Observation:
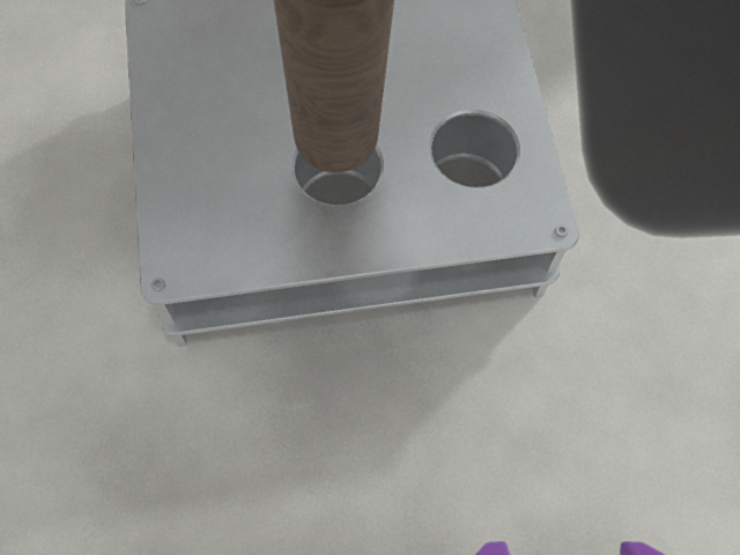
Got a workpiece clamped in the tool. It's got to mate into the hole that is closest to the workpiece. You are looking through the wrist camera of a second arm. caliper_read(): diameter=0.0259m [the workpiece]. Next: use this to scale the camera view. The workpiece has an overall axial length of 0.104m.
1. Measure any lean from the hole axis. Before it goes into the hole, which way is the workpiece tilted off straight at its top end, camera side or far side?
Camera side
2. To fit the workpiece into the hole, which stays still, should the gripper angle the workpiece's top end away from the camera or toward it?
Angle the top end 12.0 degrees away from the camera.
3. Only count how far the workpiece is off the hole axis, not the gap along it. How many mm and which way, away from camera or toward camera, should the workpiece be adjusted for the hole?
2.7 mm toward the camera.
